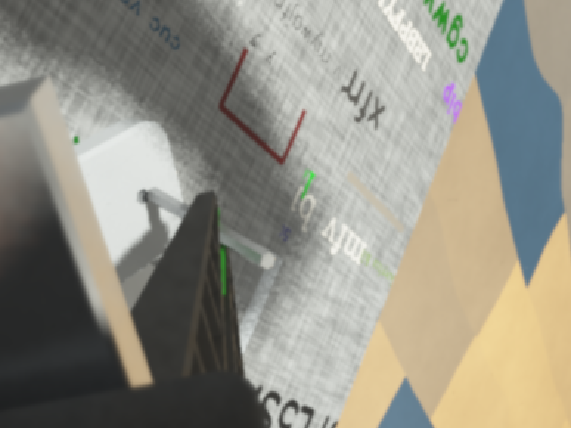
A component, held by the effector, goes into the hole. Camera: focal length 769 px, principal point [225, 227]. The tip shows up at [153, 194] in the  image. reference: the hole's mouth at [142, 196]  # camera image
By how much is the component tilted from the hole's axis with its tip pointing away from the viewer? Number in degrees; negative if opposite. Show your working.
Tip at [153, 194]
50 mm back along its center line: [258, 255]
If it were straight, that would be at [313, 233]
The difference has a component of 38.3 px toward the viewer
At about 2.89 px/mm, that's 38.3 / 2.89 = 13.3 mm
Its rear end leans asin(13.3 / 50) = 15° that way, so its tip points away from the viewer
=> 15

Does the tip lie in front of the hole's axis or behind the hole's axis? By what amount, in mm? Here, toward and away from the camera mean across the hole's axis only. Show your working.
Tip at [153, 194], hole at [142, 196]
Gap along the axis ≈ 1.8 mm
Pushed straight in, it lands at [148, 193]
Its miss has a component of 4.4 px away from the viewer
Scale that way ≈ 2.91 px/mm
Offset = 4.4 / 2.91 = 1.5 mm
=> 1.5 mm behind

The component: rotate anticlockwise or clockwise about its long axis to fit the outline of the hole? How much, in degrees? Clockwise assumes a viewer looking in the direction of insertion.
Unclear from this view: somewhere between 4° clockwise and 26° anticlockwise. I'd look again from closer, or from another side.

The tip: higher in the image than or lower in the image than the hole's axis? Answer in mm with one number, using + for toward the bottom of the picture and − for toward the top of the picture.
-1.3

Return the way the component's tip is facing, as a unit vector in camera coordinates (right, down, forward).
[-0.50, -0.28, 0.82]

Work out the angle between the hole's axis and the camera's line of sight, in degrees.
43
